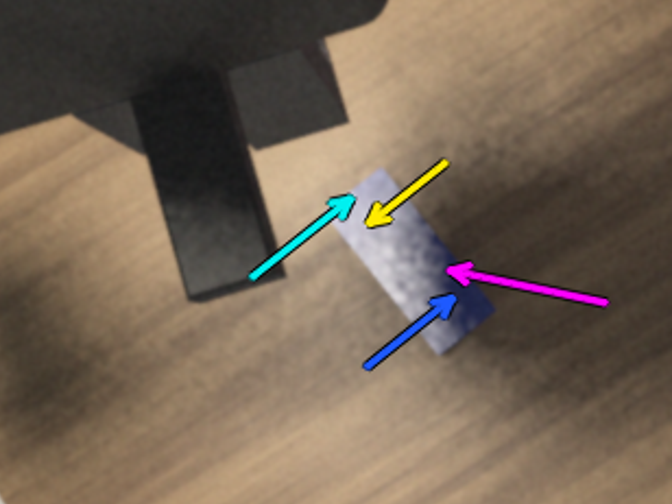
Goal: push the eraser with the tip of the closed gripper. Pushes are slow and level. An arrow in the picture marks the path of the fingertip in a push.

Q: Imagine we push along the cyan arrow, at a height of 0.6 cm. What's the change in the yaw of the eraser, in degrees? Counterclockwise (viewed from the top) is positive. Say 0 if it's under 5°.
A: -24

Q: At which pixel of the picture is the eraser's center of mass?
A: (411, 262)

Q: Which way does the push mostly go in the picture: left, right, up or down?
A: right

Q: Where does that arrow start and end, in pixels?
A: From (252, 276) to (350, 199)
